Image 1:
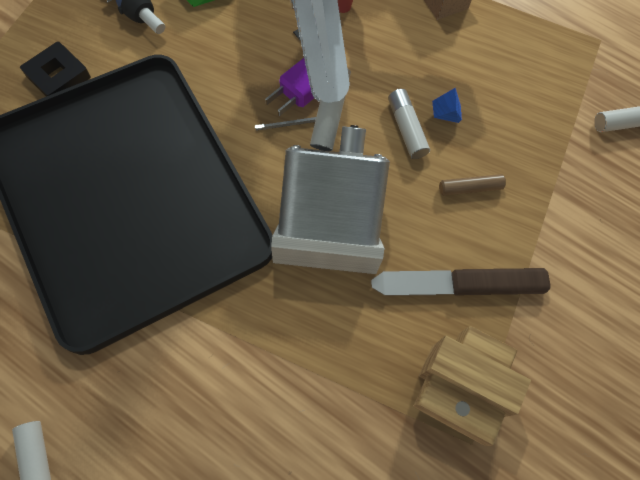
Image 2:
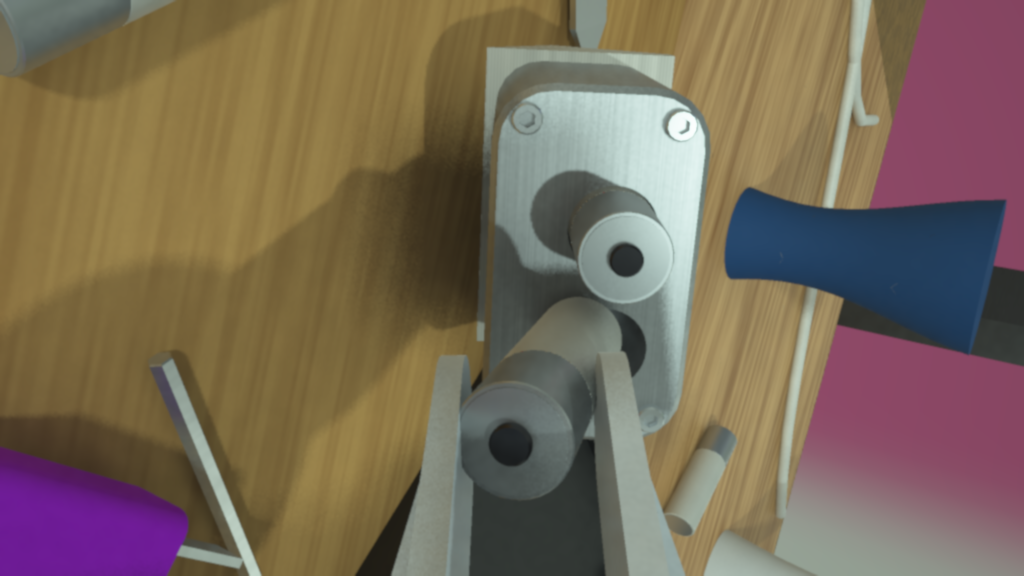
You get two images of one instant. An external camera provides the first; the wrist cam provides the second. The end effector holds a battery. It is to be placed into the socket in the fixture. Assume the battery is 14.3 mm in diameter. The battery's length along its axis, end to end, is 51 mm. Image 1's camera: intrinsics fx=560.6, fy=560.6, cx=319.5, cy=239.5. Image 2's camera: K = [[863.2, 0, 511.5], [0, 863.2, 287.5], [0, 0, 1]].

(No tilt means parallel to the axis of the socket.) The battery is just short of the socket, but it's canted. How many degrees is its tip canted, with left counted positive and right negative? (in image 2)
-11°
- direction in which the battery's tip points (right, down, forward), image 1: [-0.23, 0.97, -0.04]
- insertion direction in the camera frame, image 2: [0.00, -0.32, 0.95]
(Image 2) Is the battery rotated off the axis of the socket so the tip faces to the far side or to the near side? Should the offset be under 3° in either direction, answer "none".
far side
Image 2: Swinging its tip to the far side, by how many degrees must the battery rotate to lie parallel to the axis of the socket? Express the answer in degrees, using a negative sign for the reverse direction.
-11
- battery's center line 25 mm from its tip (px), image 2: [552, 380]
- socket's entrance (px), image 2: [602, 349]
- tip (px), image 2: [579, 338]
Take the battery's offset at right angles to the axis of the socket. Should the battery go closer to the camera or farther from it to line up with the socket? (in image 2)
Farther
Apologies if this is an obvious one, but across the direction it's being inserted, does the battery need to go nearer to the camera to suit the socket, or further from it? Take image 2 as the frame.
further
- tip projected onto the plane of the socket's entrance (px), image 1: [320, 151]
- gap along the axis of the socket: 1.9 mm
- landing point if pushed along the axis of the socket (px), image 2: [578, 333]
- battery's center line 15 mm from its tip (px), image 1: [326, 124]
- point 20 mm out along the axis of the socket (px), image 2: [616, 401]
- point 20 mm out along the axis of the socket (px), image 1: [319, 117]
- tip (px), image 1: [321, 148]
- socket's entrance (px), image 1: [316, 151]
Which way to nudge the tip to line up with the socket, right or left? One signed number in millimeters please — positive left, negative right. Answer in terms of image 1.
2.8
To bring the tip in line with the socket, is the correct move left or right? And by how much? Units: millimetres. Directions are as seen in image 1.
2.8 mm left
